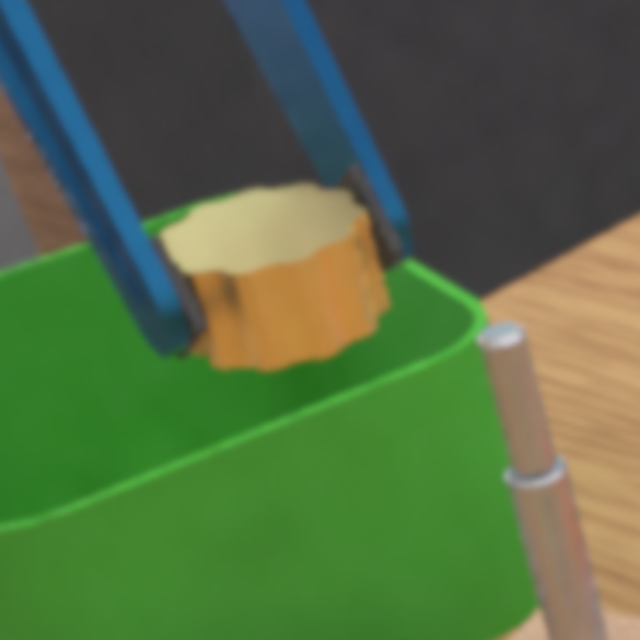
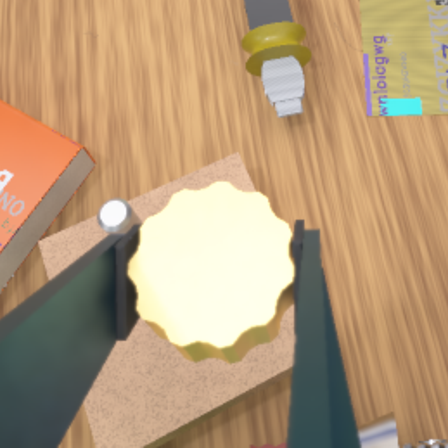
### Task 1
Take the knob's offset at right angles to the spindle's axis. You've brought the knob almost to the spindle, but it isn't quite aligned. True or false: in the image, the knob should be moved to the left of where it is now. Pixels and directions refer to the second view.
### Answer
True

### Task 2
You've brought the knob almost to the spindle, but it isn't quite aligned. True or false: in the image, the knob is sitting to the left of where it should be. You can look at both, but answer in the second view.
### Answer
False

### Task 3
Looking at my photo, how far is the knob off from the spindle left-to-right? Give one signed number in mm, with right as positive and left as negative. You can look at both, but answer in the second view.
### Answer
+27.1 mm

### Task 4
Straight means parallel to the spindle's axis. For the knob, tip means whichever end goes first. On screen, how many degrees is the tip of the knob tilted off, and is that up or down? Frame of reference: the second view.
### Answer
3°, down

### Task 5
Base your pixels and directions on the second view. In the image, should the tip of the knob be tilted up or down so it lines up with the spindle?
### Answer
up

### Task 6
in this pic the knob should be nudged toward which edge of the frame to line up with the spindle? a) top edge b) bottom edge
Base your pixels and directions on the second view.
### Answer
a

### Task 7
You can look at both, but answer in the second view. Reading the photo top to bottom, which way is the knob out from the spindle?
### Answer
Toward the bottom
